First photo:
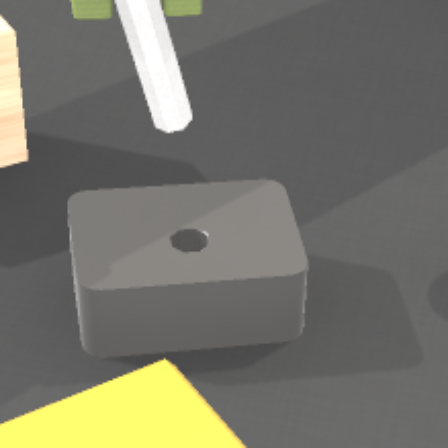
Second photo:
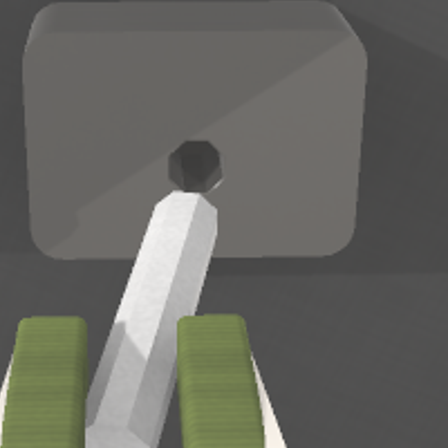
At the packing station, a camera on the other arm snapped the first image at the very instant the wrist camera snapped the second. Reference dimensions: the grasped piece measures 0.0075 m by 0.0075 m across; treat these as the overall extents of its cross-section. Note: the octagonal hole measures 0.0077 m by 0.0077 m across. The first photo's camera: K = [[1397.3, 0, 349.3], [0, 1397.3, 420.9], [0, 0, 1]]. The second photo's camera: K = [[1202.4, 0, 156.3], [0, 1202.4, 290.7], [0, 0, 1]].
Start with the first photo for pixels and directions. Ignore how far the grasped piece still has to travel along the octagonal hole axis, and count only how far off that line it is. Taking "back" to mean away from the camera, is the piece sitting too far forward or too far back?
too far back
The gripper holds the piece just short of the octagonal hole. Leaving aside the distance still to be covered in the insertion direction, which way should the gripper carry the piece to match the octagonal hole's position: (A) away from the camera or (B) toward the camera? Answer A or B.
B
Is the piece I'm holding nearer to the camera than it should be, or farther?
It's farther than it should be.
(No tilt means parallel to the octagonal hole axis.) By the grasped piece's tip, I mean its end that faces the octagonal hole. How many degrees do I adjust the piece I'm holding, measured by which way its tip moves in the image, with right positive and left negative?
-11°
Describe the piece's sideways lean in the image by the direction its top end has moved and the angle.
Left, 11°
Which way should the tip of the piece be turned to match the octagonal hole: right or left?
Left
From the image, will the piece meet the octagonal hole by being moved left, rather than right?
No
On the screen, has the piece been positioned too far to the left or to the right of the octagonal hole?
It has been positioned too far to the left.
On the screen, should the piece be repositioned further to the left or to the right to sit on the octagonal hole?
It should be repositioned further to the right.
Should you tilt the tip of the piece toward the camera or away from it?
toward
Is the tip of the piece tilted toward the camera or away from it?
away
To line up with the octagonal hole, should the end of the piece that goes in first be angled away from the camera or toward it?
toward
